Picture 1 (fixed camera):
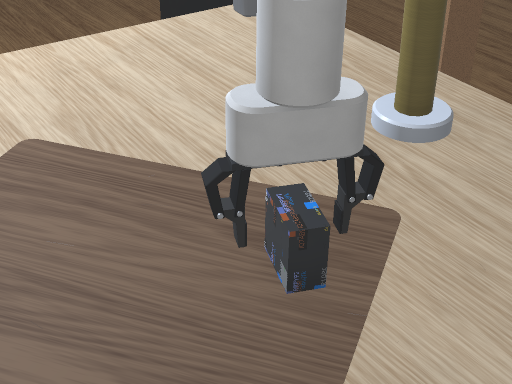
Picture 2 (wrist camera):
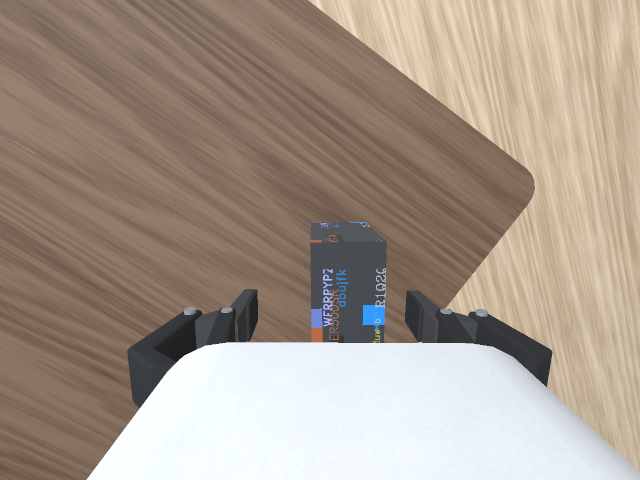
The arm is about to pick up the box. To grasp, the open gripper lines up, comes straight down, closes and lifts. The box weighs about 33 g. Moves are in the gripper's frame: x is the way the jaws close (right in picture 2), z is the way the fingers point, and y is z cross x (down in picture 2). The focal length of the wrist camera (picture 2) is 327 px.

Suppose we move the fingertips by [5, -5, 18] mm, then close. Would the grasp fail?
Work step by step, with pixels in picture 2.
Open fingertips: [271, 284] and [405, 285]
Their height above the table: 21 mm
Way in: clear.
The fingers overlap it by 40 mm from their tips.
Width at the pads: 32 mm
Once gripped, the pads press on it head-on.
Weight: about 33 g
Center of mass: [342, 289], 1 mm horizontally from the middle of where it's gripped
The pads can hold that.
Answer: No

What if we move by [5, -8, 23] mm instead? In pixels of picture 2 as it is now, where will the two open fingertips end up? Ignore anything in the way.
[272, 276] and [403, 277]
